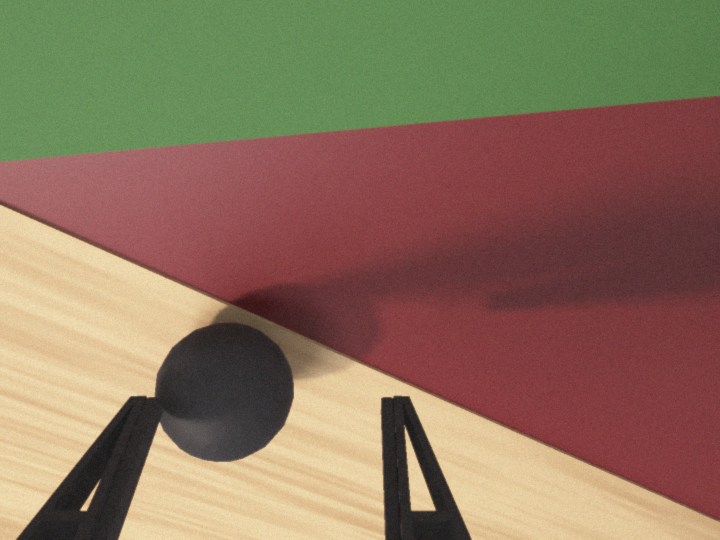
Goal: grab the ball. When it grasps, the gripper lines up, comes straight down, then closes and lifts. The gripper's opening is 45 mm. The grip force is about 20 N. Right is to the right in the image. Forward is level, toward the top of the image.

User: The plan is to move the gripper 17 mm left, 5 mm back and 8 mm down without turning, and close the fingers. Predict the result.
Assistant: It's held firmly, and lifts cleanly.

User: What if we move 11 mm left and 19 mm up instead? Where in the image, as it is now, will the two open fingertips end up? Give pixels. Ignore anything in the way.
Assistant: (72, 486) and (324, 486)
